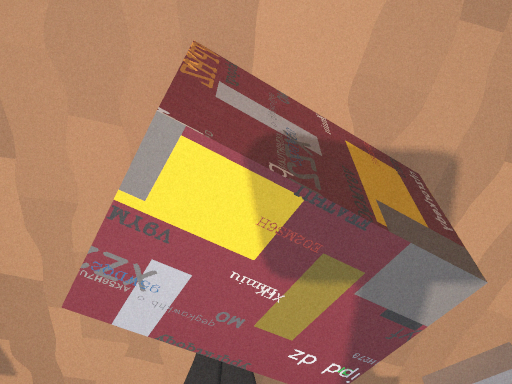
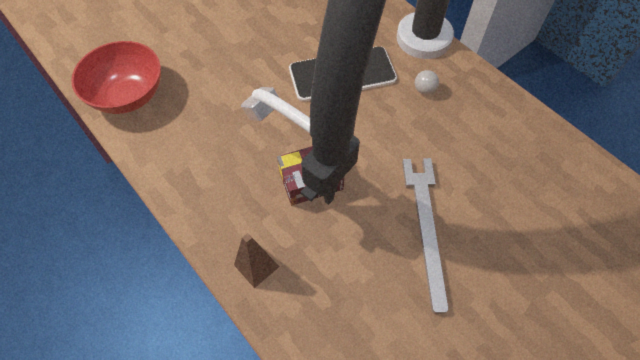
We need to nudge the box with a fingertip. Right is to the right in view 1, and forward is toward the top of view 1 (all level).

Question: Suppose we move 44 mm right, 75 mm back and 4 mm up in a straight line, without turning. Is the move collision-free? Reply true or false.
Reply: true
